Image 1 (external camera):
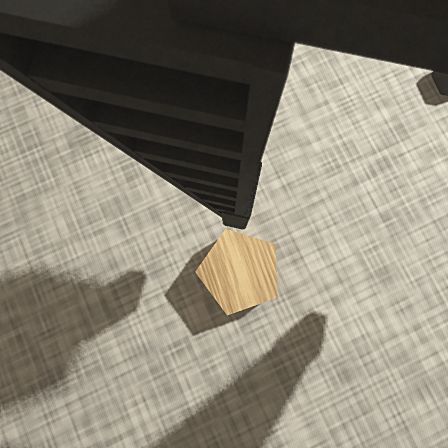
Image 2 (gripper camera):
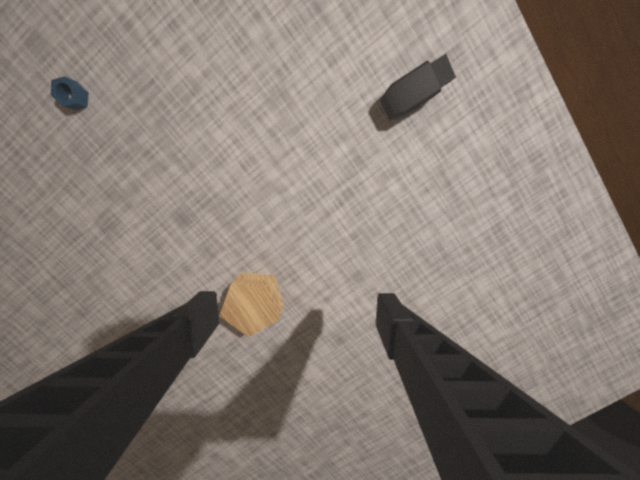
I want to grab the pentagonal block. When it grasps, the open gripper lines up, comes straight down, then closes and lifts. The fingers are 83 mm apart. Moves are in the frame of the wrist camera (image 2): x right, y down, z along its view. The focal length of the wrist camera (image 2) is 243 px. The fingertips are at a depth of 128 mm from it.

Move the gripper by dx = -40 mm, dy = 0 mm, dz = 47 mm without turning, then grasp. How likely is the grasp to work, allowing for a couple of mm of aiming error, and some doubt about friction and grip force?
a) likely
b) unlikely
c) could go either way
a

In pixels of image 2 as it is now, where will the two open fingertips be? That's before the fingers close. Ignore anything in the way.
[189, 290] and [305, 291]

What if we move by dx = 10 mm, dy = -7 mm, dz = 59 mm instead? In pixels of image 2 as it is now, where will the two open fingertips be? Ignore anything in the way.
[263, 277] and [371, 278]

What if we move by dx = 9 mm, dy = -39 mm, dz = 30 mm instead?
[251, 234] and [378, 236]
